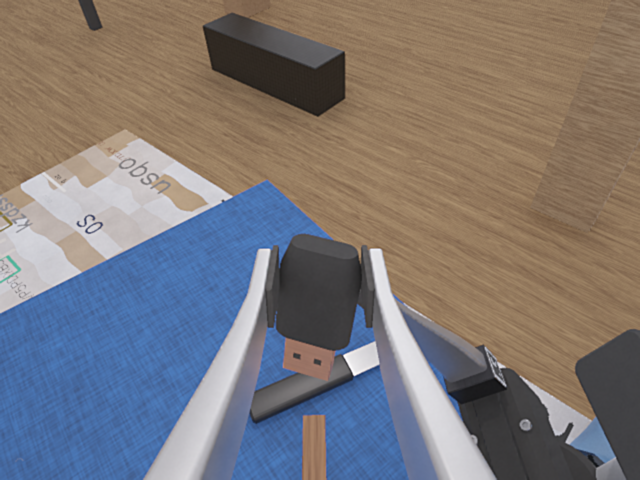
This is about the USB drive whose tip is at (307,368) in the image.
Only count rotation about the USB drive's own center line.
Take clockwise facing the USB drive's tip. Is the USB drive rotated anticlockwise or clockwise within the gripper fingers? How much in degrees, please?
16° anticlockwise

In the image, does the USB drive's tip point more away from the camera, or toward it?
Away

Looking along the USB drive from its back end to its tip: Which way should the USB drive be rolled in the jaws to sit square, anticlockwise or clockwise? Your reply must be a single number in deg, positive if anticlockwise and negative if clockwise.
16
